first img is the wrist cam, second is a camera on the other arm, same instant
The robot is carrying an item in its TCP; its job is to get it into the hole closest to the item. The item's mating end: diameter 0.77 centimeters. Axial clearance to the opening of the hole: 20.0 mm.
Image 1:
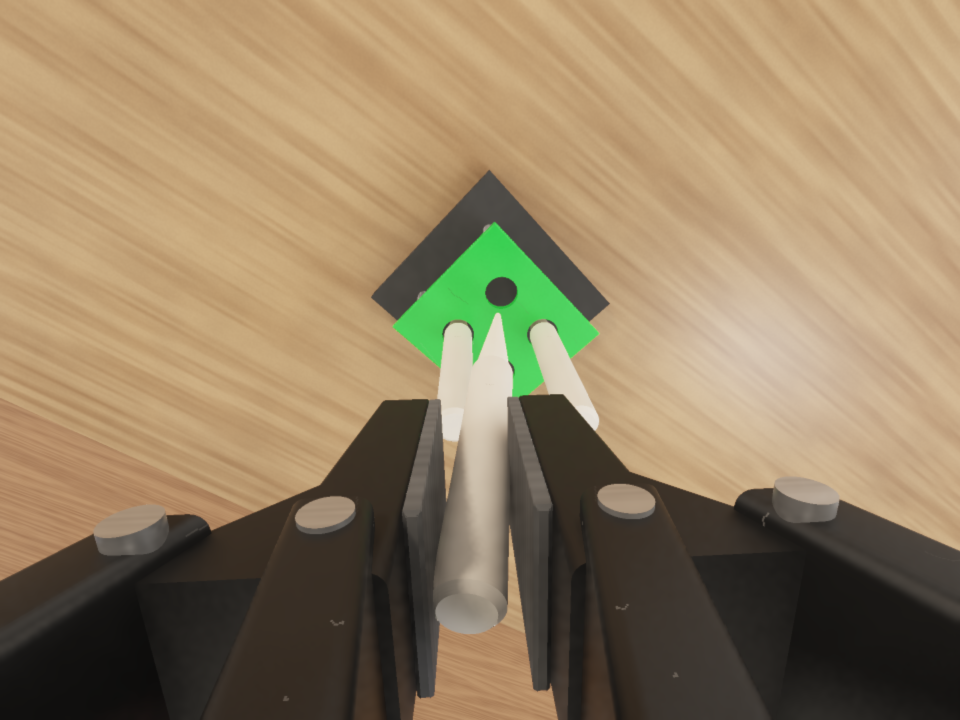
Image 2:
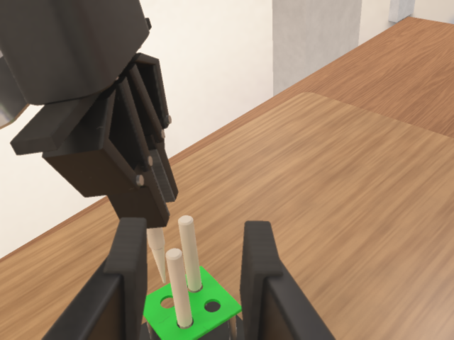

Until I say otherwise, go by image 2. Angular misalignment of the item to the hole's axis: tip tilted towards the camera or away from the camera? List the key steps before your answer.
If it were straight, the item would be seen about 44° from end-on
It's seen about 38° from end-on
Its back end leans 44 - 38 = 6° towards the camera, so its tip points away from the camera
Answer: away
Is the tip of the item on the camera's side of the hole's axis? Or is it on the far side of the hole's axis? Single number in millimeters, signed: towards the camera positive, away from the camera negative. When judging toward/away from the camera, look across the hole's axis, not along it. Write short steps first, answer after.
Image 2: tip at x=164, y=282, hole at x=168, y=301
Image 1: tip at x=497, y=315, hole at x=501, y=293
Let g be the gap along the axis, d the offset away from image 2's camera, and s the offset to the right in image 2
s ≈ -0.2 mm
In image 2 it looks 11.6 mm out along the axis: 0.67 g + 0.74 d = 11.6
In image 1 it looks -2.5 mm across the axis (right is positive): 0.99 d + 0.14 s = -2.5
Solving: g = 20.1 mm, d = -2.5 mm
Answer: 2.5
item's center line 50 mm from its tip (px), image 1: x=487, y=412
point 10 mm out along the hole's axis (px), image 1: x=503, y=302
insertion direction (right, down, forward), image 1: [-0.05, -0.43, 0.90]
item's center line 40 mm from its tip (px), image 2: x=155, y=237
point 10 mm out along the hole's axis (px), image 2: x=166, y=290
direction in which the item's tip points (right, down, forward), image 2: [0.04, 0.76, 0.65]
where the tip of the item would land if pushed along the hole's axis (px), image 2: x=168, y=304
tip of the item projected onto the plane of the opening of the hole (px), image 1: x=494, y=295
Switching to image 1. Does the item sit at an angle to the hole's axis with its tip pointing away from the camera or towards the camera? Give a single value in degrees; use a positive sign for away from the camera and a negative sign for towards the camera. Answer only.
-1
